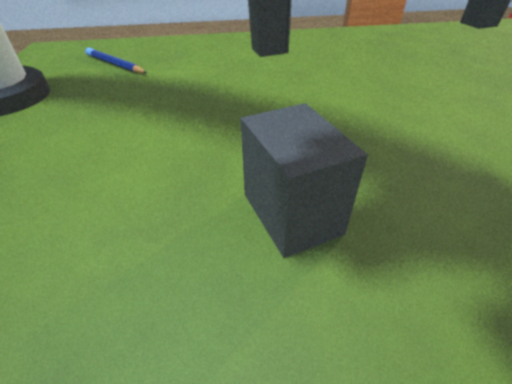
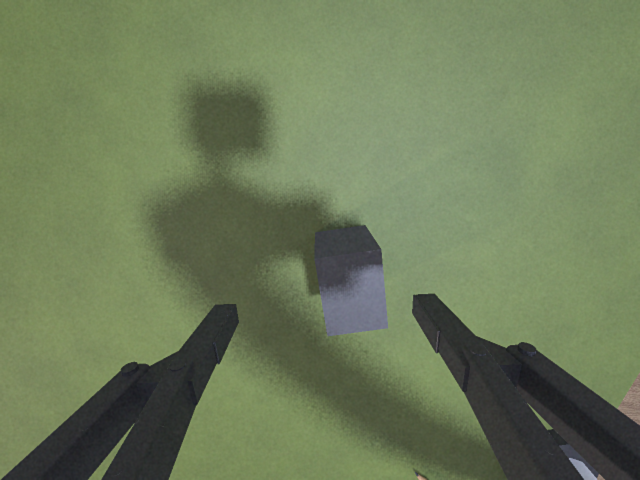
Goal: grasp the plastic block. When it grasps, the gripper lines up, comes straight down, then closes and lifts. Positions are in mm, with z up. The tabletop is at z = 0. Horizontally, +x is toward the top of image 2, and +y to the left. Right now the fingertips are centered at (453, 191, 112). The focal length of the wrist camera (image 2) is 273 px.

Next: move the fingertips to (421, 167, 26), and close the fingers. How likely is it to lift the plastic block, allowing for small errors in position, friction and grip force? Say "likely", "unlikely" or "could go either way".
likely

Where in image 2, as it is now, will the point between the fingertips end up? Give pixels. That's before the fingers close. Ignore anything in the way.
(351, 284)

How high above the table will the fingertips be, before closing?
26 mm
